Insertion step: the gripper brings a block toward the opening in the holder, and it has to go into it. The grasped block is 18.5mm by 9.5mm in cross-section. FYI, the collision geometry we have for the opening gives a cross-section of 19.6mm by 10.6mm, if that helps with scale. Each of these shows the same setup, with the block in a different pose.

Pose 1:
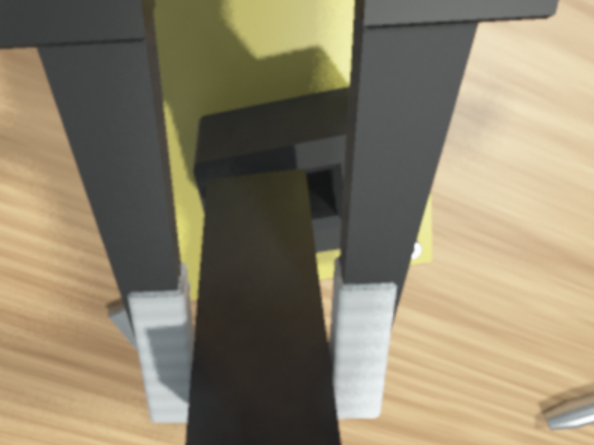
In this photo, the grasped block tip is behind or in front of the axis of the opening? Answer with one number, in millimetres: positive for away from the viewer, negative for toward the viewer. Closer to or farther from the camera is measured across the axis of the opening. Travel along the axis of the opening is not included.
-5.2
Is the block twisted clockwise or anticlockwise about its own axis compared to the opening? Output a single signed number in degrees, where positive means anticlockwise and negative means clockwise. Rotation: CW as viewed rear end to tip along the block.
-5
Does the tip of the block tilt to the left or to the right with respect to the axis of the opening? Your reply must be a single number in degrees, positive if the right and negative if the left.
0
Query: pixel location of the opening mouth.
[287, 205]
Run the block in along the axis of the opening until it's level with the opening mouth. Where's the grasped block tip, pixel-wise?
[257, 184]
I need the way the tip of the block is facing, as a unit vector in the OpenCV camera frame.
[0.02, -0.68, 0.73]
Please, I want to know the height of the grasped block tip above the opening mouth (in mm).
4.2 mm

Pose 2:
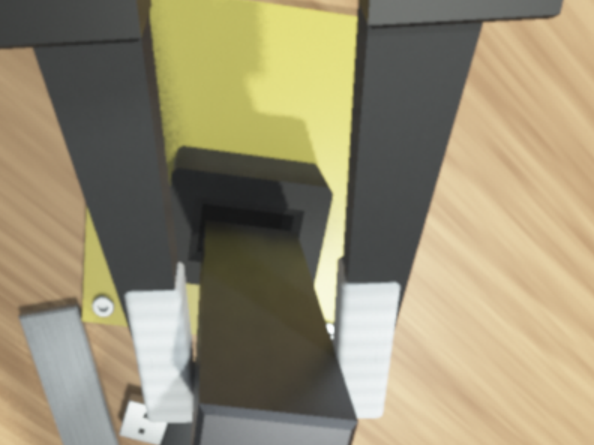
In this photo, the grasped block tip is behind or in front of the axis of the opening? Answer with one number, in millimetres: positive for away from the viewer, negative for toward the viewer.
0.2
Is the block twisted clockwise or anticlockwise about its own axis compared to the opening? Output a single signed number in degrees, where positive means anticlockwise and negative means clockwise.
0
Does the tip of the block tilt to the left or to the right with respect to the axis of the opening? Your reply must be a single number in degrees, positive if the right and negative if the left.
0
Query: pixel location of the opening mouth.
[245, 236]
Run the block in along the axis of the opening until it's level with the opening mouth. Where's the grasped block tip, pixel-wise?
[246, 237]
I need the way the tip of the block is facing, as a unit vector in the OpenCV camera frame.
[-0.01, -0.49, 0.87]
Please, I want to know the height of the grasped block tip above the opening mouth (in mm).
6.7 mm

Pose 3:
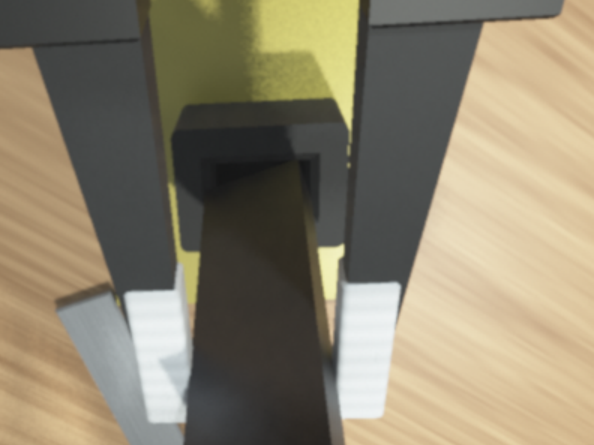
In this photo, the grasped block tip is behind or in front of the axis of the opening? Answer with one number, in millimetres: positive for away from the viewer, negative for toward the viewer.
-0.4
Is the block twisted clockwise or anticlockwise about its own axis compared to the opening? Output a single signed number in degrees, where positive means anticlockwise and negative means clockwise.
18
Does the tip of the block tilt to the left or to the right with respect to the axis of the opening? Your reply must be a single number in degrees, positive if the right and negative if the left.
-1
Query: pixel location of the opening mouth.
[260, 191]
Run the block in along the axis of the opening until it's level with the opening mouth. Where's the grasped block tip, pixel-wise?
[258, 189]
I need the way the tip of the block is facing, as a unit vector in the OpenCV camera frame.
[0.02, -0.68, 0.73]
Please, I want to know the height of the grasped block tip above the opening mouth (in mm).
3.2 mm

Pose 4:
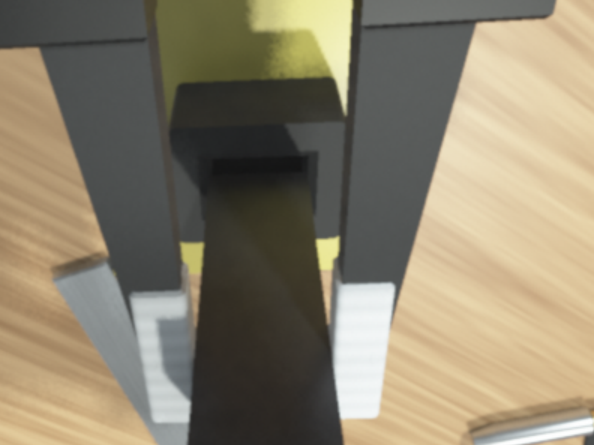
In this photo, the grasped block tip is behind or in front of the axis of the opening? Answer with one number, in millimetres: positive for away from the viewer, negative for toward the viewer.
0.0
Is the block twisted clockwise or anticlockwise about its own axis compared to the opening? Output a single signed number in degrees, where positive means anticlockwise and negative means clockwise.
0
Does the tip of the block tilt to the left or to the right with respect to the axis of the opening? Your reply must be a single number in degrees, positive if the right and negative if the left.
0
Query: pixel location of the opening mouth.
[258, 186]
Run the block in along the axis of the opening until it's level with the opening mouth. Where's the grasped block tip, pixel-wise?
[258, 186]
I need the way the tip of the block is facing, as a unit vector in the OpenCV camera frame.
[0.03, -0.68, 0.73]
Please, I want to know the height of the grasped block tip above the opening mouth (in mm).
3.0 mm

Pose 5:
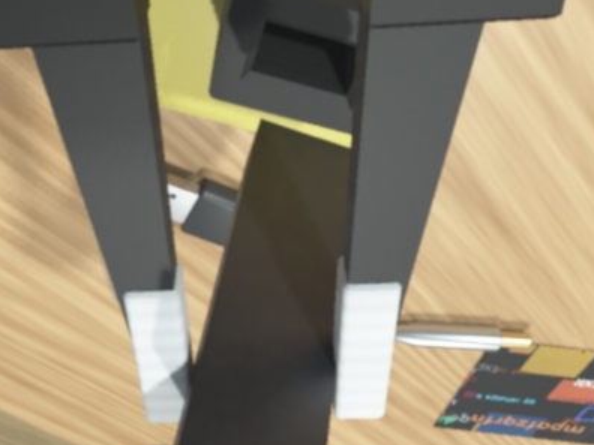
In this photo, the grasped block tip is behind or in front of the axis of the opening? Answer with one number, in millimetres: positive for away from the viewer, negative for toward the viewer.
4.3
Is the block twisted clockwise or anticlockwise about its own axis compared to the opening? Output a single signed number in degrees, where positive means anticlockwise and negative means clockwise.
0
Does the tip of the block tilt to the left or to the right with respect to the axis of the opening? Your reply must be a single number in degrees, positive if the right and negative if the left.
5
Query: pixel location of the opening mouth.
[307, 65]
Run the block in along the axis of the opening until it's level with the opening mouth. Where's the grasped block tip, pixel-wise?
[305, 85]
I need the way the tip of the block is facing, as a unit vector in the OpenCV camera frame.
[0.18, -0.80, 0.57]
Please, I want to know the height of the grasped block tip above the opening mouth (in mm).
19.2 mm
